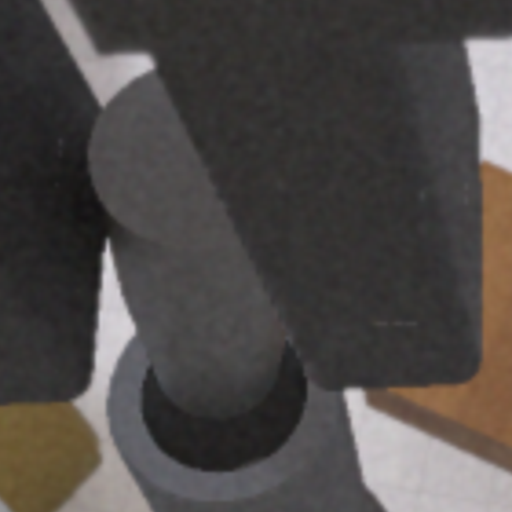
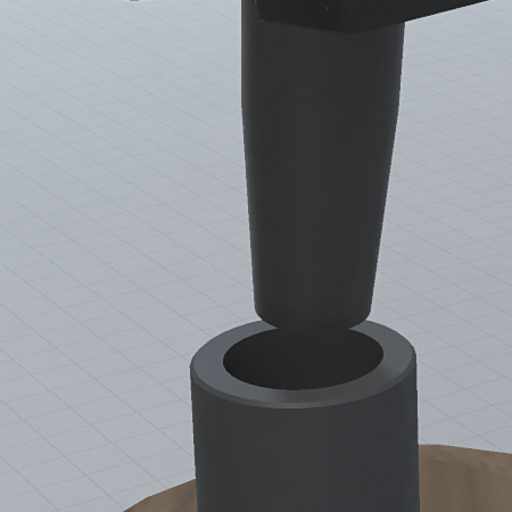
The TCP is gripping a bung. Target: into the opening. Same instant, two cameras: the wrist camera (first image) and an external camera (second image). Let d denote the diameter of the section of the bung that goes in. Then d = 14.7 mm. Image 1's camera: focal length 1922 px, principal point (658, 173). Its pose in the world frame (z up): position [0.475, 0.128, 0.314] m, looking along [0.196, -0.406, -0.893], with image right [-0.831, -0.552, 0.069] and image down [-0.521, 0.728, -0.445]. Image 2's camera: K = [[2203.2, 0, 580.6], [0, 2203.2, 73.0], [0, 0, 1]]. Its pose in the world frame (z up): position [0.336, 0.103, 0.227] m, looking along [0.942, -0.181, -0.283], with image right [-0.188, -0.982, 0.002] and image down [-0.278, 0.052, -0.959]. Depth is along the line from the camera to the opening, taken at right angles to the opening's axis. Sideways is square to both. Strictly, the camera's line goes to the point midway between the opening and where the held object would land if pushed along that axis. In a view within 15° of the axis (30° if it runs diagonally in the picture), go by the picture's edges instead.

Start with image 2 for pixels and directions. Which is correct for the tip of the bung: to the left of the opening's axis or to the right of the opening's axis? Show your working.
Bottom at (312, 307), opening at (303, 356)
Gap along the axis ≈ 4.7 mm
Pushed straight in, it lands at (314, 352)
Its miss has a component of 11.1 px right
Scale that way ≈ 10.4 px/mm
Offset = 11.1 / 10.4 = 1.1 mm
Answer: right
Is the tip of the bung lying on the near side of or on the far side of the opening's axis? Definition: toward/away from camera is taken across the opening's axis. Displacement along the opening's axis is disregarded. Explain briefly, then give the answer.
Image 2: bottom at (312, 307), opening at (303, 356)
Image 1: bottom at (218, 361), opening at (224, 393)
Let g be the gap along the axis, d the offset away from image 2's camera, and s the offset to the right in image 2
s ≈ 1.1 mm
In image 2 it looks 4.7 mm out along the axis: 0.92 g + 0.4 d = 4.7
In image 1 it looks 3.0 mm out along the axis: 0.37 g + 0.82 d + 0.44 s = 3.0
Solving: g = 4.7 mm, d = 0.9 mm
Answer: far side
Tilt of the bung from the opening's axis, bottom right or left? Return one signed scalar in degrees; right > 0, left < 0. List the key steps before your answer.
Bottom at (312, 307)
20 mm back along its center line: (320, 114)
If it were straight, that would be at (305, 109)
The difference has a component of 13.9 px right
At about 10.75 px/mm, that's 13.9 / 10.75 = 1.3 mm
Its back end leans asin(1.3 / 20) = 4° that way, so its bottom points left
Answer: -4
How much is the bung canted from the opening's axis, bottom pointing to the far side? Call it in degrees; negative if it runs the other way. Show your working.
Bottom at (312, 307)
20 mm back along its center line: (320, 114)
If it were straight, that would be at (305, 109)
The difference has a component of 4.9 px to the near side
At about 3.18 px/mm, that's 4.9 / 3.18 = 1.5 mm
Its back end leans asin(1.5 / 20) = 4° that way, so its bottom points to the far side
Answer: 4
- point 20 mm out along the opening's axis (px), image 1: (193, 312)
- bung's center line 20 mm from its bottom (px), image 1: (210, 275)
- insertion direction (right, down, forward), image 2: [0.00, 0.96, 0.28]
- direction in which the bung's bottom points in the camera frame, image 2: [-0.08, 0.93, 0.35]
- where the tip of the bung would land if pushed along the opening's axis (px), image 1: (224, 379)
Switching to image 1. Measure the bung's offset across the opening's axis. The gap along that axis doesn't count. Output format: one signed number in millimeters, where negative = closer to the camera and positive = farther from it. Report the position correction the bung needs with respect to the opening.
-1.3
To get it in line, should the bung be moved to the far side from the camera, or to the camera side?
To the camera side, 1.3 mm.
